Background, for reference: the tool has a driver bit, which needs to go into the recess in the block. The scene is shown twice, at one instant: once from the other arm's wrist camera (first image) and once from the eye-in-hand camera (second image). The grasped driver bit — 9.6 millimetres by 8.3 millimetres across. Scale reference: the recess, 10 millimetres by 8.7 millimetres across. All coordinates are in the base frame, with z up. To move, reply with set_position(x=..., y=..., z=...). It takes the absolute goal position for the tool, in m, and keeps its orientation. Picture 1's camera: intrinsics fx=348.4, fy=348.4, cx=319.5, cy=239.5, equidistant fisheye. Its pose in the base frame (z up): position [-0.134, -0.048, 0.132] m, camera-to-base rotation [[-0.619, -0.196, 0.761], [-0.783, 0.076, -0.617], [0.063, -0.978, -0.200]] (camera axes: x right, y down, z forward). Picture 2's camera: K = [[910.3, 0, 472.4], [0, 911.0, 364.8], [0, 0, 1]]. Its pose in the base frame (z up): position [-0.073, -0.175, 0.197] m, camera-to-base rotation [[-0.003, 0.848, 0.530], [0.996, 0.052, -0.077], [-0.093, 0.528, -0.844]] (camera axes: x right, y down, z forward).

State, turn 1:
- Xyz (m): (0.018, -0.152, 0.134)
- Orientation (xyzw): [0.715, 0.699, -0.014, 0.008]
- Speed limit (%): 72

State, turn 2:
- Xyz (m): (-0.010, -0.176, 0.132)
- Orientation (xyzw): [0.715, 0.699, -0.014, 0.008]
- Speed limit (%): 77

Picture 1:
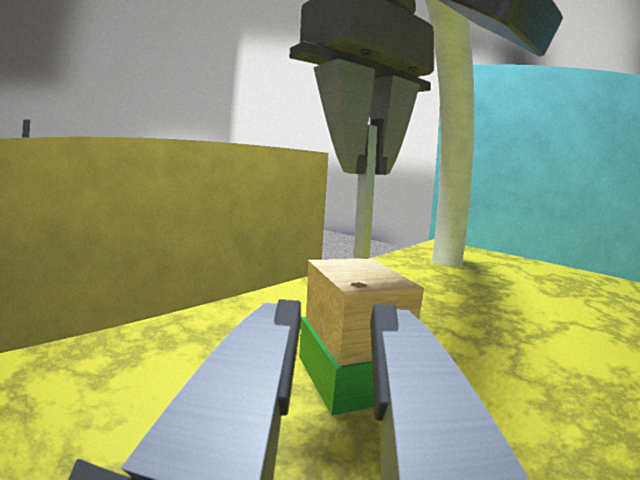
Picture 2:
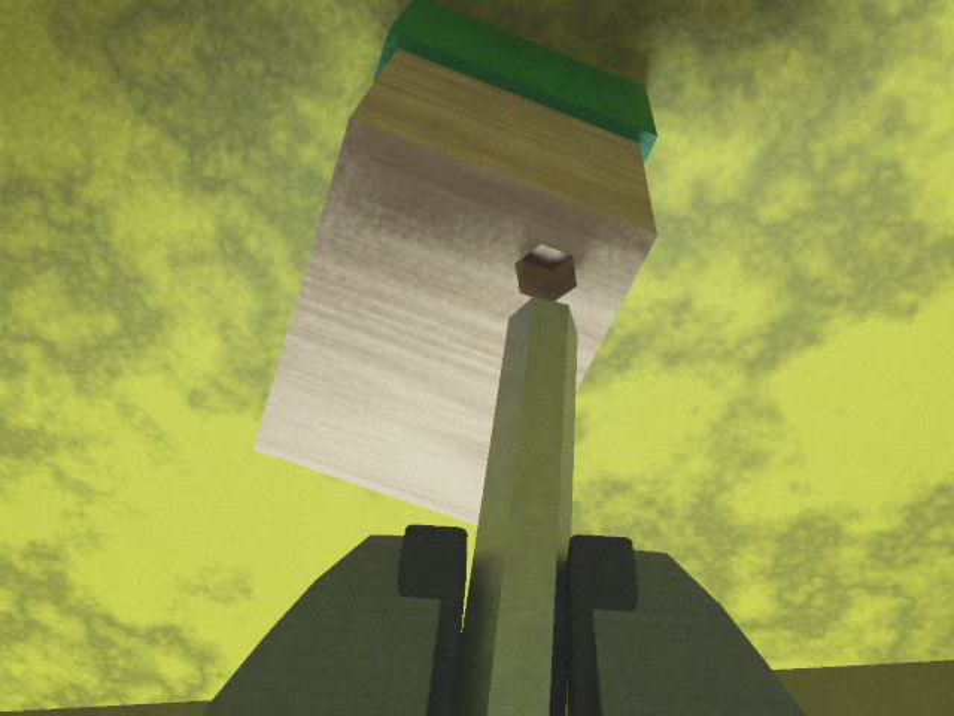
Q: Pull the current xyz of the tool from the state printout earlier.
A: (-0.010, -0.176, 0.132)
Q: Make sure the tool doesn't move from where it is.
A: set_position(x=-0.010, y=-0.176, z=0.132)
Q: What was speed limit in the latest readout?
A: 77%
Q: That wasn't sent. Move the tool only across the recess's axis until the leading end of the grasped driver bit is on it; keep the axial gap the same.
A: set_position(x=-0.010, y=-0.176, z=0.132)
